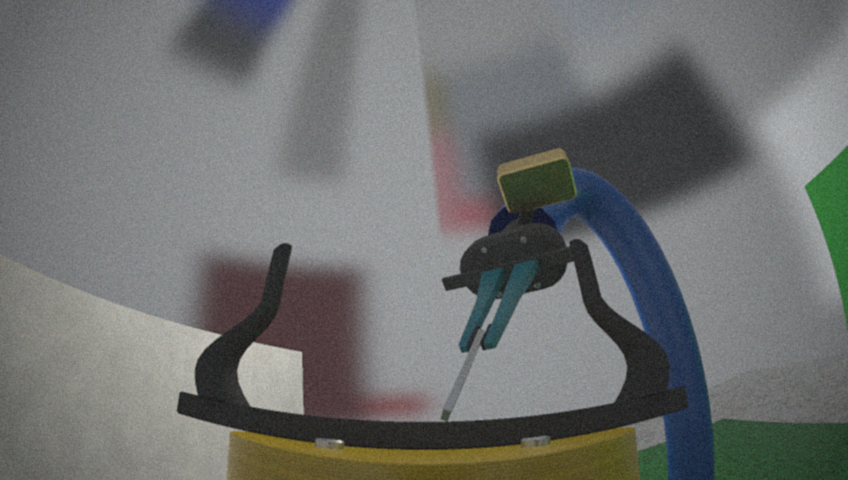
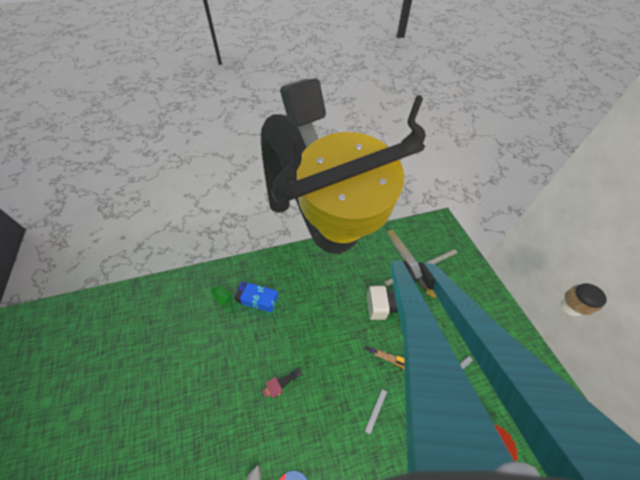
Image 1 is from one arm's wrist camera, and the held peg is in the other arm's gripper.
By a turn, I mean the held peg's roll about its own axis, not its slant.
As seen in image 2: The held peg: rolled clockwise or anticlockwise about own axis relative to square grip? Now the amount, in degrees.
Anticlockwise, 30.8°
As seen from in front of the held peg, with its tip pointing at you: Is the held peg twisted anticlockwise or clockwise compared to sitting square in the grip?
Clockwise
